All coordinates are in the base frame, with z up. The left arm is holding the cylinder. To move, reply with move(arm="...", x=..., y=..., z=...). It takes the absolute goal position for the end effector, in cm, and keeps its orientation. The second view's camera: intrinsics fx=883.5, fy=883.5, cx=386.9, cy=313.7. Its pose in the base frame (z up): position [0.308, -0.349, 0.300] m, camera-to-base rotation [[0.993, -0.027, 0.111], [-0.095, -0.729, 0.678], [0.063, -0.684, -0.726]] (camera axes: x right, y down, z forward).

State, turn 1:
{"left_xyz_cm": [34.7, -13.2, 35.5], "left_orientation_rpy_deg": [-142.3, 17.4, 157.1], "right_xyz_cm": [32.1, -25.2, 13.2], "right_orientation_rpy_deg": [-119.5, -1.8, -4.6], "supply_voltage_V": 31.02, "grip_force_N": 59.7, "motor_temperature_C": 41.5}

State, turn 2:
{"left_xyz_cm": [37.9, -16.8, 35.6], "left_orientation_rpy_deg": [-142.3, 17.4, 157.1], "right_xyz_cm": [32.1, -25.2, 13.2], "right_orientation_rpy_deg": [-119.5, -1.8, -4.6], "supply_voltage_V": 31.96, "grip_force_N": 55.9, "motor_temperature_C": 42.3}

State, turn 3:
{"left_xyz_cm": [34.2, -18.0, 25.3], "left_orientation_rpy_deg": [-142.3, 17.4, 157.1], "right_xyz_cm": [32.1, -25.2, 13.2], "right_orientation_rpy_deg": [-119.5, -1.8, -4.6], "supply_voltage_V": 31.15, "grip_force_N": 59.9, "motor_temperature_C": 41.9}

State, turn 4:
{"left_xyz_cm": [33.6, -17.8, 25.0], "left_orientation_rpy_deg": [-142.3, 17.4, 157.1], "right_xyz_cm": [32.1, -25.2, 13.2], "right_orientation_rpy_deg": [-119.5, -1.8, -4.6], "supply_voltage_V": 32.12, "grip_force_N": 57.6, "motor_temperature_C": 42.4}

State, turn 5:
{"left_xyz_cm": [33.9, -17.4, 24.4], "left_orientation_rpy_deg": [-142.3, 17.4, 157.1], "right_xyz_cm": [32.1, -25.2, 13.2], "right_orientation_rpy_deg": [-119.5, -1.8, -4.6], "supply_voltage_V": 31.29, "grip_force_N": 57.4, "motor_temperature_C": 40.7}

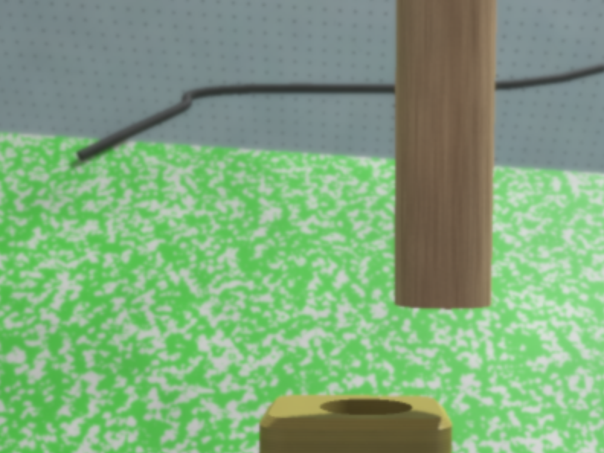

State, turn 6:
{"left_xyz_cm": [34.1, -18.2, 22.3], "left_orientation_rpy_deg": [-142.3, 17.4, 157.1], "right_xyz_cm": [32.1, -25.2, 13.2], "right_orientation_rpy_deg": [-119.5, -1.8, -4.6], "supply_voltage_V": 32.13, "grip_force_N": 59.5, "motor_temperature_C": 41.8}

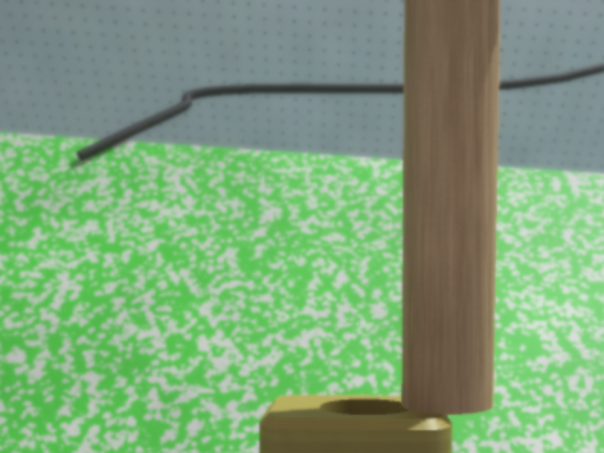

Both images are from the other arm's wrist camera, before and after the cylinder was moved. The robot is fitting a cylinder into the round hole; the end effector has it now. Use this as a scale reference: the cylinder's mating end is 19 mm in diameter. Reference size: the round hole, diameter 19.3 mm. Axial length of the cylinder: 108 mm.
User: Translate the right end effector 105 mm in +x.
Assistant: move(arm="right", x=42.6, y=-25.2, z=13.2)

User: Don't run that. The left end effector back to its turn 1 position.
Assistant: move(arm="left", x=34.7, y=-13.2, z=35.5)

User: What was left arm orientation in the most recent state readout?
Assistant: [-142.3, 17.4, 157.1]
